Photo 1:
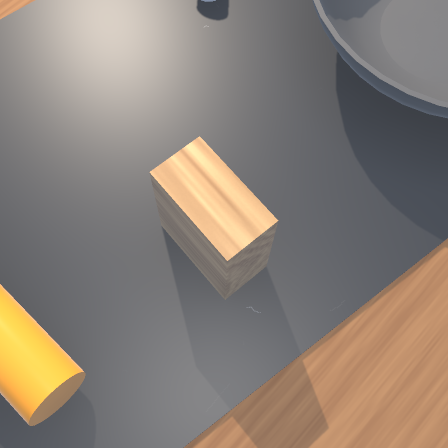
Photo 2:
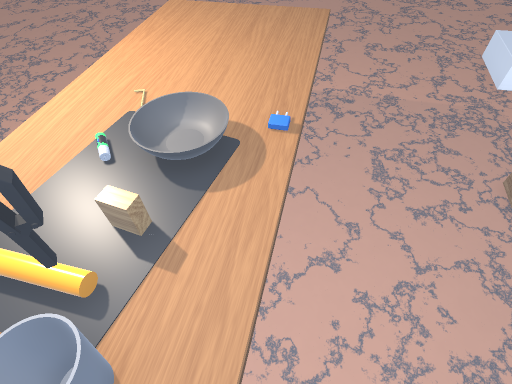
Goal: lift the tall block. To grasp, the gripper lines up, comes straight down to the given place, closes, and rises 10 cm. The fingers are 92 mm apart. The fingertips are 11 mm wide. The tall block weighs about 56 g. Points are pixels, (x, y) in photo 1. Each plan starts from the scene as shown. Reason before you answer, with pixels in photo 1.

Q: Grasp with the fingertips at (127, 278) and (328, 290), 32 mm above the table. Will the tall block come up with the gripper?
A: Way in: clear.
The fingers overlap it by 32 mm from their tips.
They meet a corner or a slope.
That's too steep for friction to hold.
Answer: No.

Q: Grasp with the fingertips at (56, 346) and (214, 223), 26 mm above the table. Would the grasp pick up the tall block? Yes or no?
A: Way in: a finger hits the tall block at (206, 183).
Answer: No

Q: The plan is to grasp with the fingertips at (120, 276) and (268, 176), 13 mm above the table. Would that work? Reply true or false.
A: Way in: clear.
The fingers overlap it by 50 mm from their tips.
Width at the pads: 28 mm
Once gripped, the pads press on it head-on.
Weight: about 56 g
Center of mass: (213, 223), 10 mm horizontally from the middle of where it's gripped
The pads can hold that.
Answer: true

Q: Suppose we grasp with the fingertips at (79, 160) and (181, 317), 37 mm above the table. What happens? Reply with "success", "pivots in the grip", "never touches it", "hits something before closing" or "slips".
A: Way in: clear.
Between the pads: nothing. They close 15 mm to the side of it.
Answer: never touches it

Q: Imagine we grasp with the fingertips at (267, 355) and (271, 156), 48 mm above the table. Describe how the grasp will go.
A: Way in: clear.
The fingers overlap it by 15 mm from their tips.
They meet a corner or a slope.
That's too steep for friction to hold.
Answer: It slips out as the fingers close.

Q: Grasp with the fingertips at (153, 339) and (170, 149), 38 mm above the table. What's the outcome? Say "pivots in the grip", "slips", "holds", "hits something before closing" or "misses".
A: Way in: clear.
The fingers overlap it by 25 mm from their tips.
They meet a corner or a slope.
That's too steep for friction to hold.
Answer: slips

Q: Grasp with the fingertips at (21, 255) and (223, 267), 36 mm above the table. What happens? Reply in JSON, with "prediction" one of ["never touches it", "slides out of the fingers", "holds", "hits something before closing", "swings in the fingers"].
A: Way in: a finger hits the tall block at (225, 235).
Answer: {"prediction": "hits something before closing"}

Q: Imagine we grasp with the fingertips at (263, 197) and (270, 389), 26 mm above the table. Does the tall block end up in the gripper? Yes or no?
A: Way in: clear.
The fingers overlap it by 37 mm from their tips.
They only catch its edge, so the first finger pushes it aside.
Answer: No
